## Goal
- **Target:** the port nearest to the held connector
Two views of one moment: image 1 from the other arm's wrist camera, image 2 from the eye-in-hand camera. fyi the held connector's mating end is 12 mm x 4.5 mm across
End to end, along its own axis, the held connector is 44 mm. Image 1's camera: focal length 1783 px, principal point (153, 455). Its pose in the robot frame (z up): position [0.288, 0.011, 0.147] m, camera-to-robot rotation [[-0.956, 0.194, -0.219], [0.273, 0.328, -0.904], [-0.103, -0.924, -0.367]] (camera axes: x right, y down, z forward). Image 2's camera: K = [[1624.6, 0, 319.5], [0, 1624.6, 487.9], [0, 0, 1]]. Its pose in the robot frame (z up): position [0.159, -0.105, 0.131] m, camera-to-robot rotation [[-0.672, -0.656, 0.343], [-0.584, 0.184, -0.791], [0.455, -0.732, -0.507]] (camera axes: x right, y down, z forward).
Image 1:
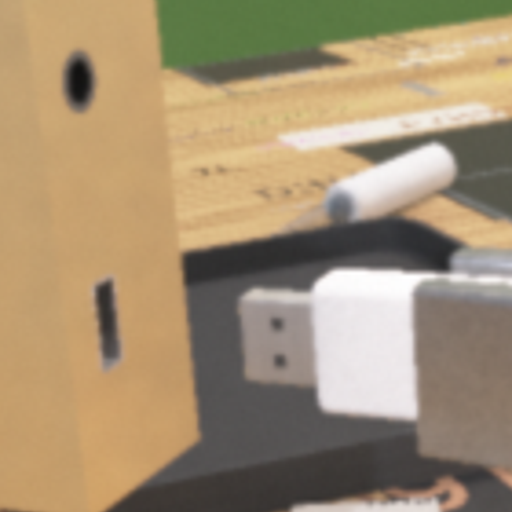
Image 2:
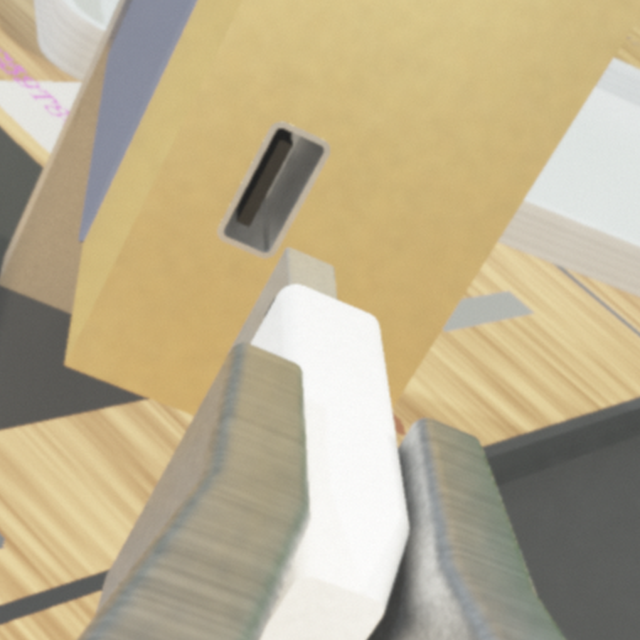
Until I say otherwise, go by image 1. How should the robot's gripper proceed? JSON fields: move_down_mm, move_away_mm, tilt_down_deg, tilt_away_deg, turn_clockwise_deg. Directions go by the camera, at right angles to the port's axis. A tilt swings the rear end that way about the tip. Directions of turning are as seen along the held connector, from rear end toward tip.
{"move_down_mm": 0.0, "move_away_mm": 0.0, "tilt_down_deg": 0, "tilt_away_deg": 0, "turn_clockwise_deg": 0}
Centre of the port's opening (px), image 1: (107, 323)
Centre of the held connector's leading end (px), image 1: (249, 334)
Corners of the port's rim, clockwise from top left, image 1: (93, 287), (112, 276), (121, 358), (103, 370)
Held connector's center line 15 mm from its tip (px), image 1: (348, 342)
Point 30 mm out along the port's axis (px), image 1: (293, 337)
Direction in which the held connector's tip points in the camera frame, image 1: [-0.86, -0.10, 0.50]
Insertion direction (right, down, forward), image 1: [-0.86, -0.10, 0.50]
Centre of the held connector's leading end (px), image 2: (279, 312)
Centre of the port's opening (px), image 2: (273, 191)
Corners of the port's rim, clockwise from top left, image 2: (278, 125), (326, 147), (268, 254), (221, 234)
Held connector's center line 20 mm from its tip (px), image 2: (286, 445)
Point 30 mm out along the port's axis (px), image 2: (281, 353)
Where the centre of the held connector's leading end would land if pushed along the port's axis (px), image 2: (272, 191)
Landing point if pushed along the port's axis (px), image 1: (107, 323)
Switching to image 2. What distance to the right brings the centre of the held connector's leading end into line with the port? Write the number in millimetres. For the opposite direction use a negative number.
0
